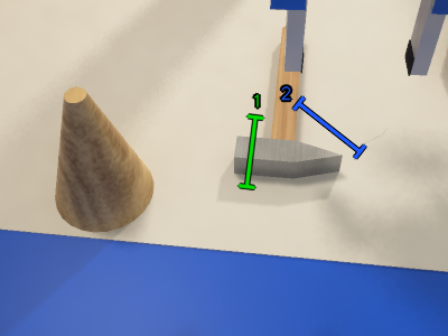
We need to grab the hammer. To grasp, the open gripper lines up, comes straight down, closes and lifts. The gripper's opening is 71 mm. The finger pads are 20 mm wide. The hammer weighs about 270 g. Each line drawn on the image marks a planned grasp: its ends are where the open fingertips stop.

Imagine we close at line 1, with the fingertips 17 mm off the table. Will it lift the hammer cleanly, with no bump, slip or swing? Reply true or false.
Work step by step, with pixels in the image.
Open fingertips: (246, 186) and (255, 117)
Way in: clear.
The fingers overlap it by 5 mm from their tips.
Width at the pads: 21 mm
Once gripped, the pads press on it head-on.
Weight: about 270 g
Center of mass: (278, 150), 23 mm horizontally from the middle of where it's gripped
The pads can hold that.
Answer: true
